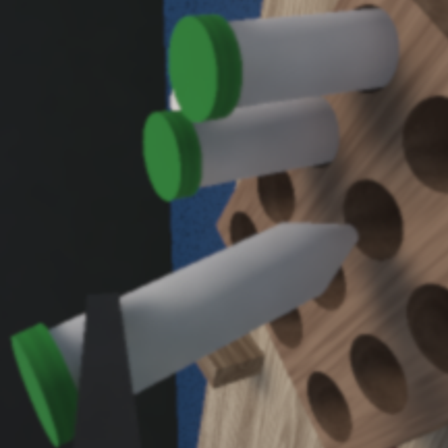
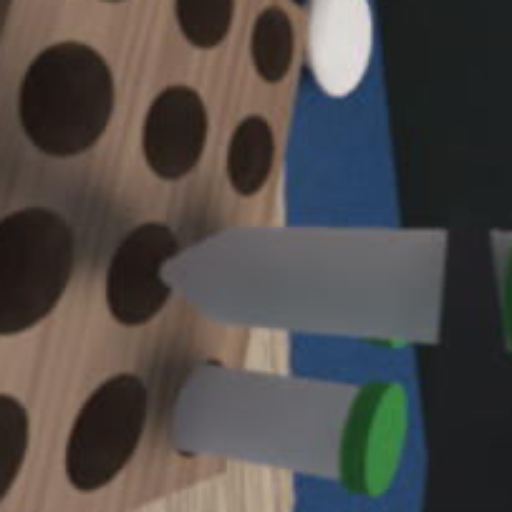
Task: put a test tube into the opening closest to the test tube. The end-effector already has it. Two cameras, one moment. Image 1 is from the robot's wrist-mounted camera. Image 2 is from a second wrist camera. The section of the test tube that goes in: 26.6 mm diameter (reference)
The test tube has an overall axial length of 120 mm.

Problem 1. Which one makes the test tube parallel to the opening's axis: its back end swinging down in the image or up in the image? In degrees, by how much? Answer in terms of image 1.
up, 10°
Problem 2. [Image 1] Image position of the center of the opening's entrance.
(371, 219)
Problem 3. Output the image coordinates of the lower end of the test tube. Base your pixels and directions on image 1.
(350, 233)
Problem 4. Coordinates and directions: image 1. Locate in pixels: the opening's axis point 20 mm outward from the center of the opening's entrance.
(326, 230)
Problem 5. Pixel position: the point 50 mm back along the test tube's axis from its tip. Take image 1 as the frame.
(236, 290)
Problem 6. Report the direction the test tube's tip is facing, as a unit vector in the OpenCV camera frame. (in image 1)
[0.87, -0.32, 0.38]
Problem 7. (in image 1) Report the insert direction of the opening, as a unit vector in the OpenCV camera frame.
[0.93, -0.16, 0.34]
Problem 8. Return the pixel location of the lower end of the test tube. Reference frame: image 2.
(169, 271)
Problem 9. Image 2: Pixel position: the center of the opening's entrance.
(144, 273)
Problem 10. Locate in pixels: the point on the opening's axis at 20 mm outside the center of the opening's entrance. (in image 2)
(203, 280)
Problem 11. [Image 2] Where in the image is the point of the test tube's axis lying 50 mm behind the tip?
(312, 278)
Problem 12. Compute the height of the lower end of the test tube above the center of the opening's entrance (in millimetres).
10.0 mm
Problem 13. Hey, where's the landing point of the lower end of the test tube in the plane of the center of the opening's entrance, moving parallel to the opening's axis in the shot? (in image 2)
(140, 267)
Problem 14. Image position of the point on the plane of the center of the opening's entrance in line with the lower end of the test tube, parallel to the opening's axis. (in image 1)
(373, 228)
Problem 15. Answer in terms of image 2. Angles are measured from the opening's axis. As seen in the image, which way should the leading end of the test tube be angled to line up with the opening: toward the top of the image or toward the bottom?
top
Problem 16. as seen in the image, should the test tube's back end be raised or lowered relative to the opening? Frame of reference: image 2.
it should be lowered.
